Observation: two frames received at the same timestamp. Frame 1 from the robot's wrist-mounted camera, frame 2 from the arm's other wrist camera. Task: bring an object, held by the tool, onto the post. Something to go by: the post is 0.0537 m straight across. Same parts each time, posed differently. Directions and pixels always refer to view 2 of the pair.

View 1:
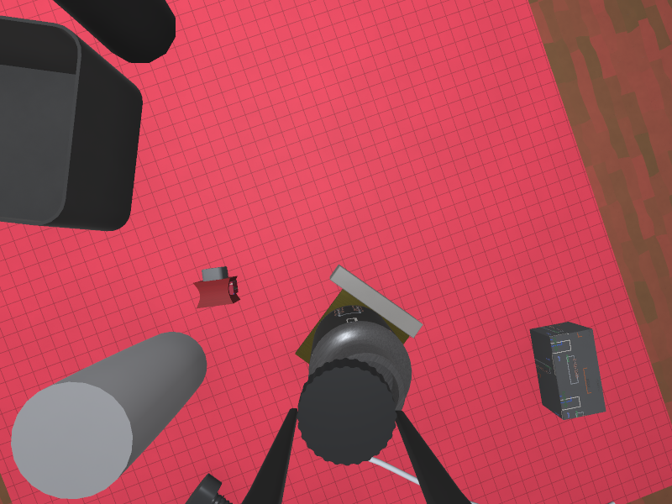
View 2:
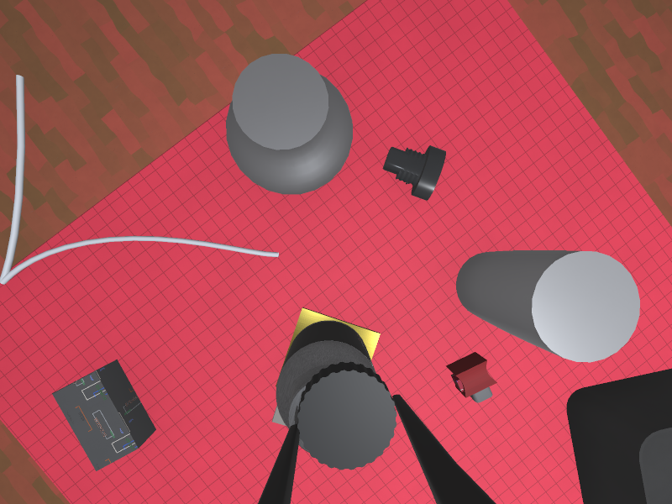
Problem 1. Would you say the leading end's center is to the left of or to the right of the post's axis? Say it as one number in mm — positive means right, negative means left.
11.6
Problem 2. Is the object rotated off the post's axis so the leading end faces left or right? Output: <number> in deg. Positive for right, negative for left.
-1
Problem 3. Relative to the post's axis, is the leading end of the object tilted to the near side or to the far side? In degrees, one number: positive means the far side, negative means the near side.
0
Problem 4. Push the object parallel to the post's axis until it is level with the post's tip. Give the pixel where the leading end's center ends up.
(345, 404)
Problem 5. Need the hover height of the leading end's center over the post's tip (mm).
3.5 mm

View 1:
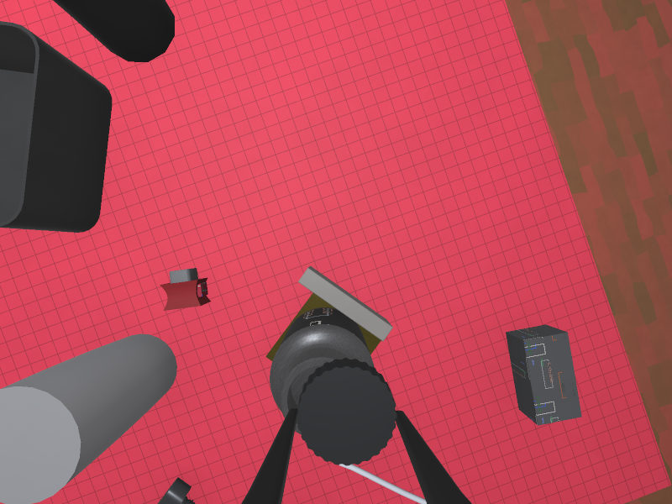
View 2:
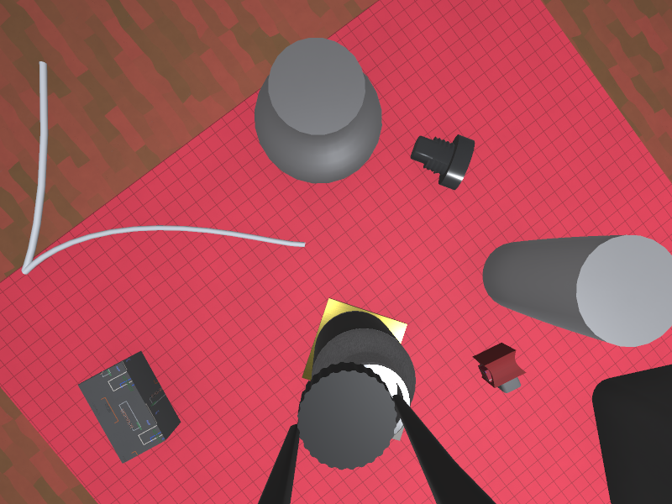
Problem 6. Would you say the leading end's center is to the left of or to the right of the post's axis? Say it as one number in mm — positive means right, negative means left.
-15.8
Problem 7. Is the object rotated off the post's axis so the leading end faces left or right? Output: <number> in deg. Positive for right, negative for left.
-1
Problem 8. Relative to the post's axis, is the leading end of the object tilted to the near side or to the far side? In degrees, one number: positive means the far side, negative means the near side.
0
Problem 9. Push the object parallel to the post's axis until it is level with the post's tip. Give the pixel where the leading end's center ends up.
(345, 407)
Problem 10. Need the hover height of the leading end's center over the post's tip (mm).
0.4 mm

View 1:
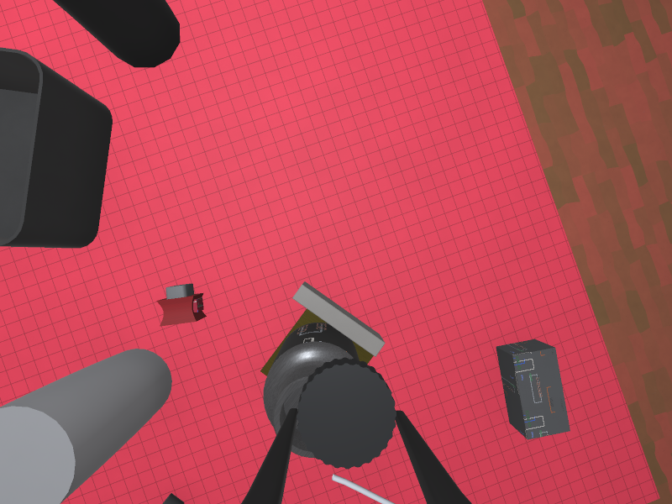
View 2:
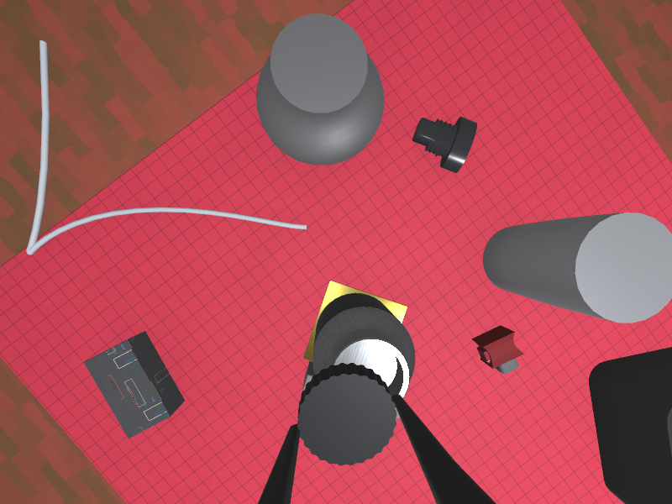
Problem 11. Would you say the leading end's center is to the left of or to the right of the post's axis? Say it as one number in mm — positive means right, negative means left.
-19.6
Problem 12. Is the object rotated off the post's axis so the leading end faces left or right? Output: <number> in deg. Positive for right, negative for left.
0
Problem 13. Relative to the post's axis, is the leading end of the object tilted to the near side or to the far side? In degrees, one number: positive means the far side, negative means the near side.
-5
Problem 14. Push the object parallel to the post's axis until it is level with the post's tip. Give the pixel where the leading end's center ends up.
(345, 402)
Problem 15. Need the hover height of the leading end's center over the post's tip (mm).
4.6 mm

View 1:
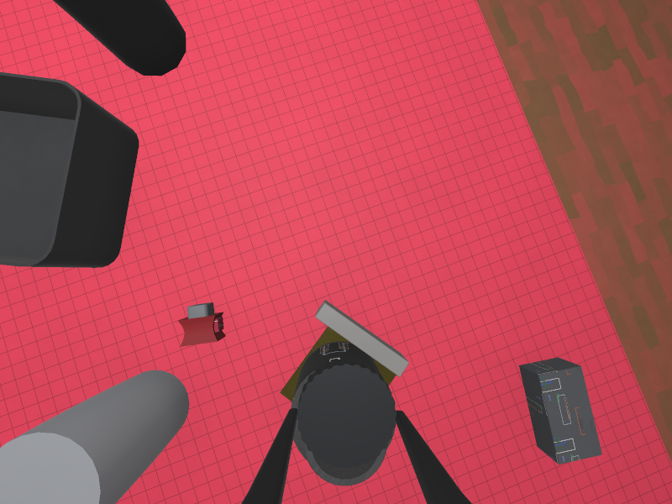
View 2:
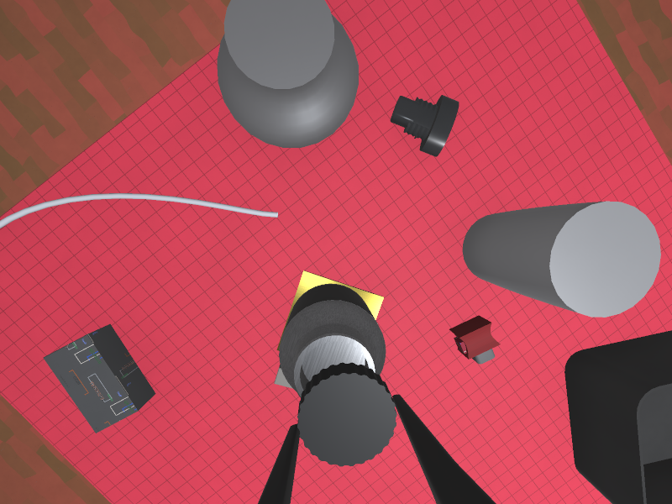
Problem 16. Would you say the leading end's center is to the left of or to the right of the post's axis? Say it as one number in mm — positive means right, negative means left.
4.6
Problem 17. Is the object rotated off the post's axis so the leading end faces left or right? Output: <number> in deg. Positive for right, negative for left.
0
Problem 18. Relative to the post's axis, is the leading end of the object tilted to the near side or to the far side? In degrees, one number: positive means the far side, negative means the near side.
0
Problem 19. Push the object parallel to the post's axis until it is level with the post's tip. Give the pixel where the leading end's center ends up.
(345, 406)
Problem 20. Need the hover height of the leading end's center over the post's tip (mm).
0.2 mm
